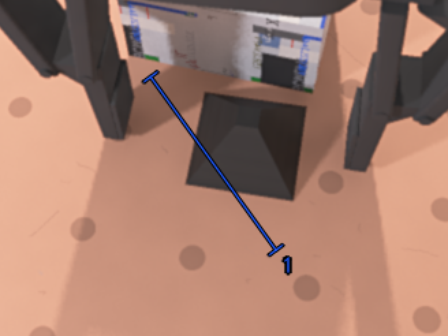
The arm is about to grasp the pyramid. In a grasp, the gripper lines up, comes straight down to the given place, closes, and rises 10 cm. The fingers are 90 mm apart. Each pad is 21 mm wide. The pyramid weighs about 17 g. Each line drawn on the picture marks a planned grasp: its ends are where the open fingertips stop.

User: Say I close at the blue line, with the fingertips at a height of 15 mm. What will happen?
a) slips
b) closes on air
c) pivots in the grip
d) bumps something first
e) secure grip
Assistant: a
